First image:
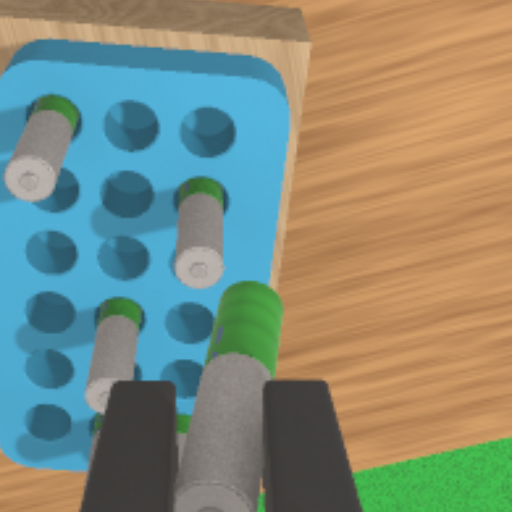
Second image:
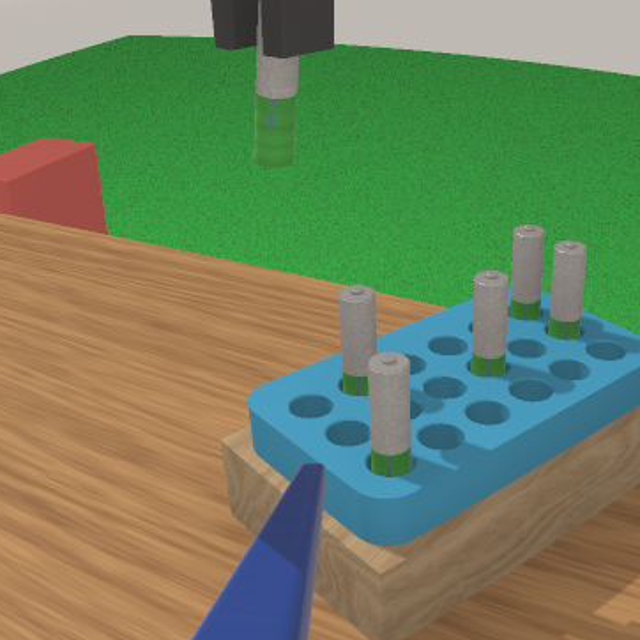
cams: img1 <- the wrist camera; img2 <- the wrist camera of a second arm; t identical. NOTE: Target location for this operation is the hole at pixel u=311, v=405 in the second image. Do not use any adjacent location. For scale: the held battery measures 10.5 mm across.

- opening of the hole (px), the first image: [207, 133]
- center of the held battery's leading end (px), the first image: [251, 306]
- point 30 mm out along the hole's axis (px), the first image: [206, 192]
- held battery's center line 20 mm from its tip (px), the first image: [236, 386]
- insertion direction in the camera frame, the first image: [0.01, -0.41, 0.91]
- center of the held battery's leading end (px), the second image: [274, 161]
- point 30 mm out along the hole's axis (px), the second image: [304, 313]
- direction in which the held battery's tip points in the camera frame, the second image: [-0.10, 0.81, 0.58]
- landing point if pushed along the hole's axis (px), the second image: [292, 397]
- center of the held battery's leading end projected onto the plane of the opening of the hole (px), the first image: [239, 129]
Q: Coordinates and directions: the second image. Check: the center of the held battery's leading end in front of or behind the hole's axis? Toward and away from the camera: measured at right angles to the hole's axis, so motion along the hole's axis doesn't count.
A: behind
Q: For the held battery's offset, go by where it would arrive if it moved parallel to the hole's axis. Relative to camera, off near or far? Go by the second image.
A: Far
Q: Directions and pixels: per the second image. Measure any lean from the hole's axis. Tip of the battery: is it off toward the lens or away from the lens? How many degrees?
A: Away from the lens, 6.6°
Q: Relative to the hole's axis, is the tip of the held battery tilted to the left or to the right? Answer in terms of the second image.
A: left
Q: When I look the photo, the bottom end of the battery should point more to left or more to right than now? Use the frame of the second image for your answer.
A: right
